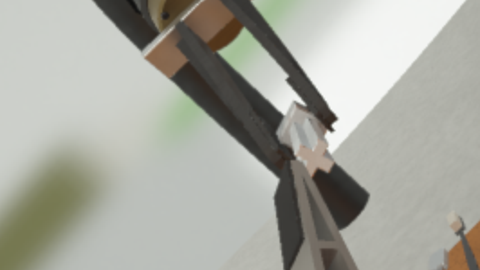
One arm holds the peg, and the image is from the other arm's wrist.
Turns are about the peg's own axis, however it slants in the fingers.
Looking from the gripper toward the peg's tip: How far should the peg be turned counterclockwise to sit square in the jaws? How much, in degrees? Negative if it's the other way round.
21

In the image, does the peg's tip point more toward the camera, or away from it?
Toward
